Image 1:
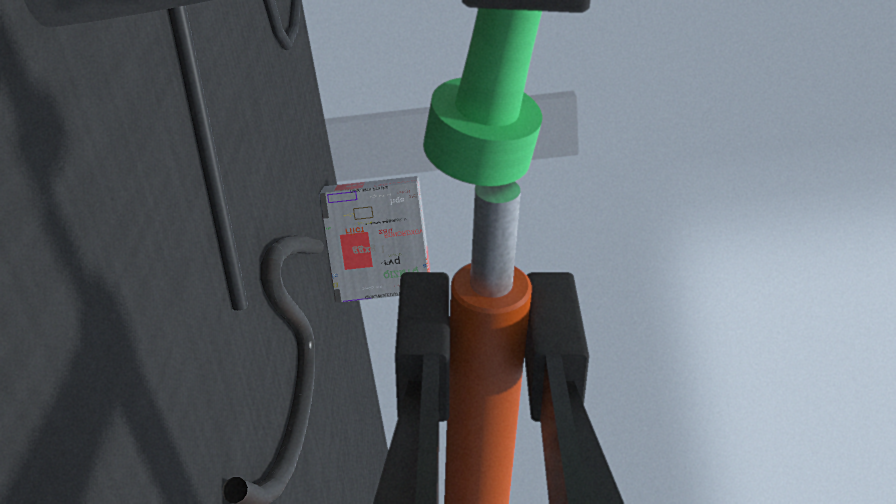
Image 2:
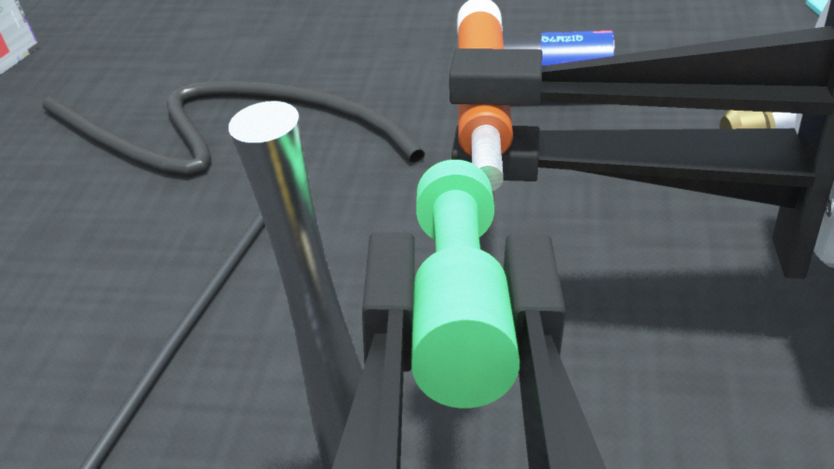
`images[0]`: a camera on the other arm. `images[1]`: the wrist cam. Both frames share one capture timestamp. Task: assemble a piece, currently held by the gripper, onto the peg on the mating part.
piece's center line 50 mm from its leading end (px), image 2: (461, 301)

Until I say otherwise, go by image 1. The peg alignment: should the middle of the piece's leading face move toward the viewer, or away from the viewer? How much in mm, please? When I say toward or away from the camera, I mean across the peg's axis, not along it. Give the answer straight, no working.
toward, 8.0 mm

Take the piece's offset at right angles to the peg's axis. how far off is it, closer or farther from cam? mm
farther, 8.0 mm
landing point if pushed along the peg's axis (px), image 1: (476, 160)
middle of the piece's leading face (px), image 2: (454, 194)
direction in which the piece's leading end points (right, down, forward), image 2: [0.01, -0.46, 0.89]
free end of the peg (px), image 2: (487, 178)
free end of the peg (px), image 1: (497, 189)
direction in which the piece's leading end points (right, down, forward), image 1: [-0.17, 0.74, 0.65]
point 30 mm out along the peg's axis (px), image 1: (509, 17)
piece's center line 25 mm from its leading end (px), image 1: (507, 19)
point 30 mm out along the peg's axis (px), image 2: (491, 252)

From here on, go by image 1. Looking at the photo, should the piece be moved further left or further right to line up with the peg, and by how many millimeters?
Further right, 3.8 mm
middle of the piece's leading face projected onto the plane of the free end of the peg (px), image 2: (454, 190)
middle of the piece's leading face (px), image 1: (476, 153)

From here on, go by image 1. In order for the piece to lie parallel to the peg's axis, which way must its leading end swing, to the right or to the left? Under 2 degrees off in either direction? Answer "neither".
right

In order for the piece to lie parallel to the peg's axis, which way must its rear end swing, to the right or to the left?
left
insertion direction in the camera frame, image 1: [-0.02, 0.77, 0.64]

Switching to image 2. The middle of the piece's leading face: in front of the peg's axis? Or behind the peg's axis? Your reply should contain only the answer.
behind

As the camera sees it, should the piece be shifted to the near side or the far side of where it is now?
the near side
